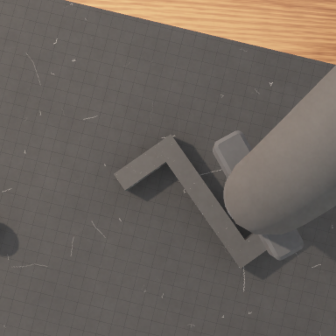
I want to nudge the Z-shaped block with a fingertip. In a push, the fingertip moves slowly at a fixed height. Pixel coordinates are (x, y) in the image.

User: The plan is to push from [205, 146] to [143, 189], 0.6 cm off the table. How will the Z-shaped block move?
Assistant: It slides, and turns counterclockwise by about 35° (seen from above).
